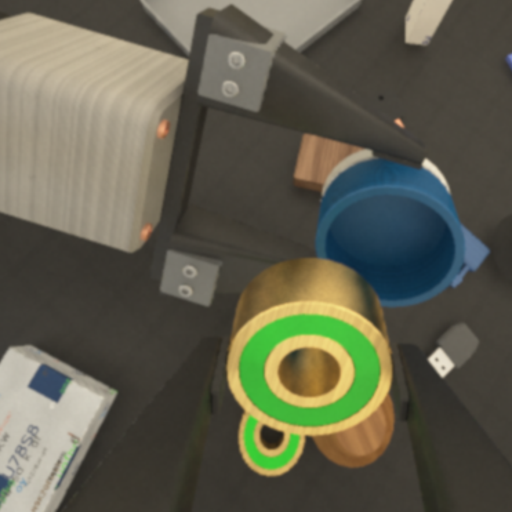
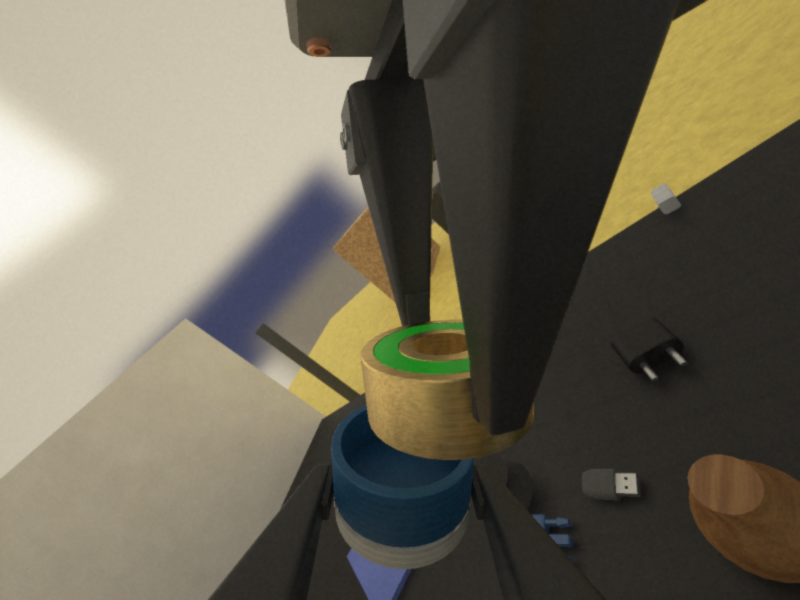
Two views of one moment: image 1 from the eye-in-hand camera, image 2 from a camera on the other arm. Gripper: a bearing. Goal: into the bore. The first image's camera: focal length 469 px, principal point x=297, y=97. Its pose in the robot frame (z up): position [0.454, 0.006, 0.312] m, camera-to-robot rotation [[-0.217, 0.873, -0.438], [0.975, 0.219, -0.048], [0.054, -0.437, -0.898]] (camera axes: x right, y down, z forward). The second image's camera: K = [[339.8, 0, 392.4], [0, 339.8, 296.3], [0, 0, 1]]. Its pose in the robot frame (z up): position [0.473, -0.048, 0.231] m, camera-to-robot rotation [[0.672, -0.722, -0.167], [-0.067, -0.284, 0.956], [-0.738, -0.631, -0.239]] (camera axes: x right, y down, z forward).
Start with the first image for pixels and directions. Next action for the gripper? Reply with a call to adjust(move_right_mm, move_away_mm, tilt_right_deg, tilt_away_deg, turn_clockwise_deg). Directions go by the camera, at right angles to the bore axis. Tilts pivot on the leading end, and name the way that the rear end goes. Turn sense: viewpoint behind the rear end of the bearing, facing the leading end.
adjust(19.6, -4.0, -6, 4, 0)
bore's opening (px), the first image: x=388, y=250
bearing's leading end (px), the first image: x=309, y=321
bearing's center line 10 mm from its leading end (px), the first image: x=309, y=355
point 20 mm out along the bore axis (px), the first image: x=393, y=305
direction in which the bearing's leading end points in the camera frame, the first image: [0.02, -0.28, 0.96]
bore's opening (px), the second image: x=402, y=437
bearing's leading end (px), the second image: x=447, y=405
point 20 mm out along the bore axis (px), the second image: x=402, y=375
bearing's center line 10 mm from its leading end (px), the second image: x=444, y=362
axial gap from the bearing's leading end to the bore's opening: 2.27 cm
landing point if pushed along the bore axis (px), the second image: x=443, y=488
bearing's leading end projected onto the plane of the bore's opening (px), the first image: x=317, y=257
